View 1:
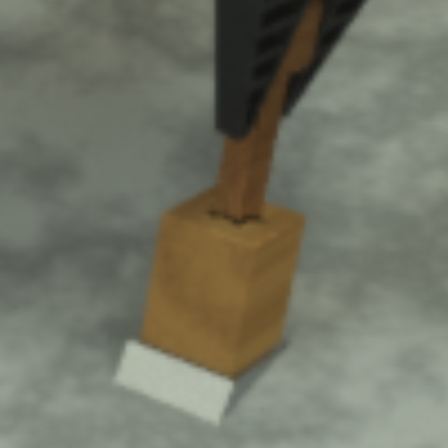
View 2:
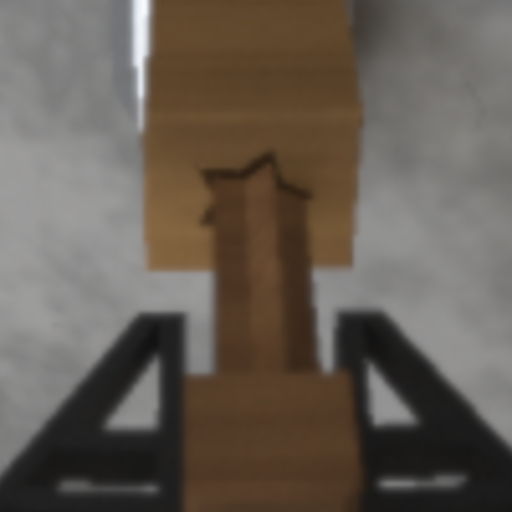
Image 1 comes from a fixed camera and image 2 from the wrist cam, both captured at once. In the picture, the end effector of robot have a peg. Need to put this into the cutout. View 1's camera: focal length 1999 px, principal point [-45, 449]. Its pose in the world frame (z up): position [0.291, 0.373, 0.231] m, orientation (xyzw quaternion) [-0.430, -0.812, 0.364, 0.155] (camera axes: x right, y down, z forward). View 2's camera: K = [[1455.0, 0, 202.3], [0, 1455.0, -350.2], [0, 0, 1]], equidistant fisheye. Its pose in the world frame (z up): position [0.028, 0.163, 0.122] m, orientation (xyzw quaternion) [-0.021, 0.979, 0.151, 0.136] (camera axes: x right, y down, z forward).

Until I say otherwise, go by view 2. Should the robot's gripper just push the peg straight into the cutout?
Yes. It's lined up and straight, so push it straight in.
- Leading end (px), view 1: [235, 211]
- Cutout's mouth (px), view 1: [234, 213]
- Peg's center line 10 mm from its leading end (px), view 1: [245, 156]
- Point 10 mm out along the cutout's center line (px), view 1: [245, 157]
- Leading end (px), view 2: [253, 198]
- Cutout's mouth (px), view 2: [250, 197]
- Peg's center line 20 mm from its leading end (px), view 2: [261, 363]
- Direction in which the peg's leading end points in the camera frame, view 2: [0.00, -0.31, 0.95]
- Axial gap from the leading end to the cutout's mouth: 0.02 cm
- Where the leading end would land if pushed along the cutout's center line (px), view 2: [253, 196]
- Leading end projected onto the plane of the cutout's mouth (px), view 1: [234, 212]
